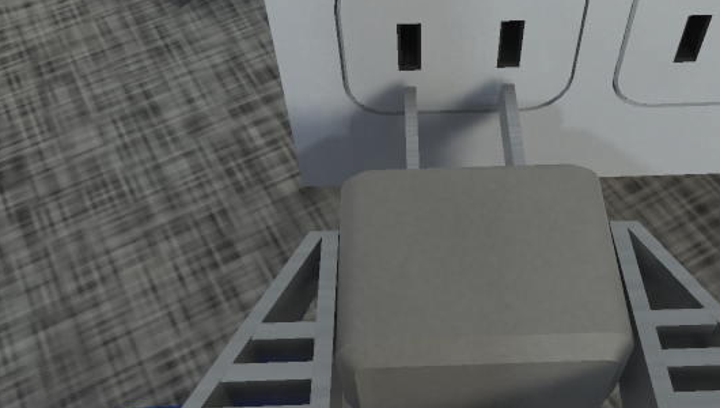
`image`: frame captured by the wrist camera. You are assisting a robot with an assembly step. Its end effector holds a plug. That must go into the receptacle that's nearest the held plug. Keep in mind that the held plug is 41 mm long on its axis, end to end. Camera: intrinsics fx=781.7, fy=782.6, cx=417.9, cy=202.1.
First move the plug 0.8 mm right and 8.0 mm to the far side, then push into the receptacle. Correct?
Not yet. That move goes the wrong way. Move the plug 0.8 mm right and 8.0 mm to the near side. Then guide it straight in.
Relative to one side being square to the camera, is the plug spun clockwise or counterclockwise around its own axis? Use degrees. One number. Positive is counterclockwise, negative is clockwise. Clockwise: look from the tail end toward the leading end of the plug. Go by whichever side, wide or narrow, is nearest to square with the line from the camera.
-5
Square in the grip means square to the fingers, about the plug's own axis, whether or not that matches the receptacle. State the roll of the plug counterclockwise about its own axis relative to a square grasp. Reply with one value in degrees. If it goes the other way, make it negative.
0
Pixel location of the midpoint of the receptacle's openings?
(459, 46)
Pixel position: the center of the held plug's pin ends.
(458, 100)
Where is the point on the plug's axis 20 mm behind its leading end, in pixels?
(469, 223)
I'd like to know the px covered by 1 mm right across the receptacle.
8.0
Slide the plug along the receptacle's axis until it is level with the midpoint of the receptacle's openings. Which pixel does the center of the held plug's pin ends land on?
(457, 92)
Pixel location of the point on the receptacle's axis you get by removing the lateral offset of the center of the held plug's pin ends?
(460, 54)
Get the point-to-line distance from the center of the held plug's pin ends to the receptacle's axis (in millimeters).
8.1
